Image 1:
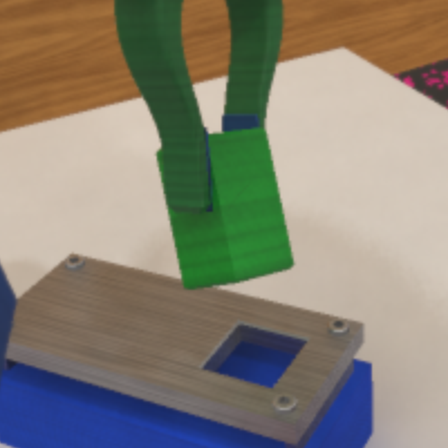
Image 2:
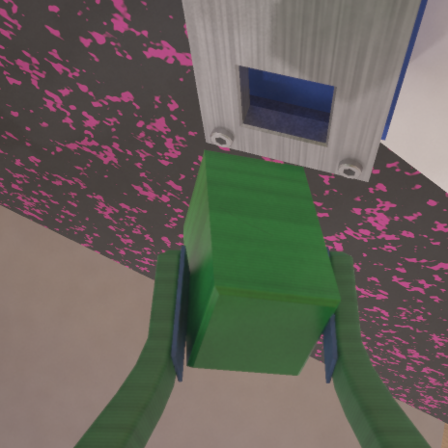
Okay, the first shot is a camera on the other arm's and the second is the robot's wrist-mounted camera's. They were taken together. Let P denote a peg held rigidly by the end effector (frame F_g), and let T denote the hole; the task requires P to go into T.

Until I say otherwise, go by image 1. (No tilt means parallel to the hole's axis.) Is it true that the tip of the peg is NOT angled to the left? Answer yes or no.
yes

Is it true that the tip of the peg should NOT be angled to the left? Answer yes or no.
no

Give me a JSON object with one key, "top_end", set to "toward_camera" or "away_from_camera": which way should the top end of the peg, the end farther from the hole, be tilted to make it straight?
{"top_end": "toward_camera"}

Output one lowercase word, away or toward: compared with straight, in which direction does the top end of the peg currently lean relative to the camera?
away

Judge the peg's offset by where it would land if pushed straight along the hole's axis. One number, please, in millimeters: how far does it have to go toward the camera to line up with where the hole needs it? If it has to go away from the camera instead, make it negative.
-1.4 mm

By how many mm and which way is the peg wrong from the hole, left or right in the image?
2.2 mm left

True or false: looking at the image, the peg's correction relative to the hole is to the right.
True

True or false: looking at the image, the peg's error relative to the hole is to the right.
False
